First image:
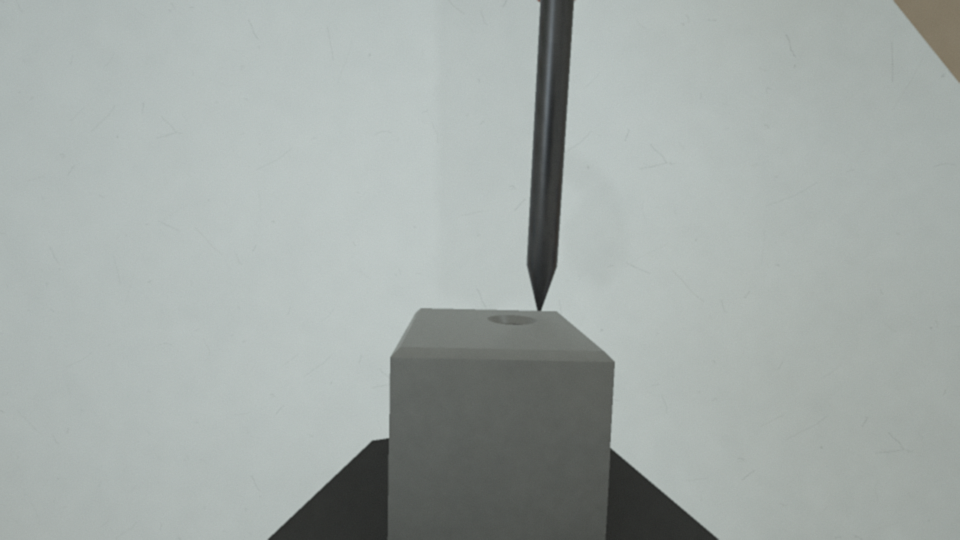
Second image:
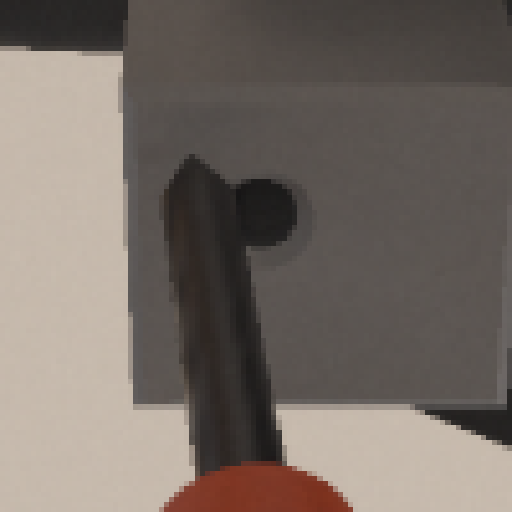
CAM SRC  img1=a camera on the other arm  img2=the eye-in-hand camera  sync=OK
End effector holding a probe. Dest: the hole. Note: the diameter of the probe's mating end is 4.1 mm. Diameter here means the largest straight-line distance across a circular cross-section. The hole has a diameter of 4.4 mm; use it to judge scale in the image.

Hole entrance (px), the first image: (511, 319)
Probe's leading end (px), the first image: (539, 310)
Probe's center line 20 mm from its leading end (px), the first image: (548, 157)
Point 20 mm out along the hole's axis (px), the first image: (517, 157)
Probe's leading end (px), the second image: (191, 159)
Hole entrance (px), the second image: (260, 220)
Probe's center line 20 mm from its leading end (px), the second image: (217, 325)
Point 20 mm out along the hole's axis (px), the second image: (265, 393)
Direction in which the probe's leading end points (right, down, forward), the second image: [-0.13, -0.55, 0.83]
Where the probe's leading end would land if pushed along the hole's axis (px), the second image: (191, 154)
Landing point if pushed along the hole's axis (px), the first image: (539, 314)
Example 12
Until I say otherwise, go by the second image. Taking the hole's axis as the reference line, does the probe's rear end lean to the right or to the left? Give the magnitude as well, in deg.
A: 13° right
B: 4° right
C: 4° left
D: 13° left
B
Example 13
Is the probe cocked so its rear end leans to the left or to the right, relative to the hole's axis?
Right
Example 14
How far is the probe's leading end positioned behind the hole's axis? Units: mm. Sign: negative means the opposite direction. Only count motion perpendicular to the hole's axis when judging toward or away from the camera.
-4.0
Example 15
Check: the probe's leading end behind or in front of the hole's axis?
In front
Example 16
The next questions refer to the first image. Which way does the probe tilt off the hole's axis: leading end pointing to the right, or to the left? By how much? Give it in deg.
1° left
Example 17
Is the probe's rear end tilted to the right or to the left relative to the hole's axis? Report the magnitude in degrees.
1° right
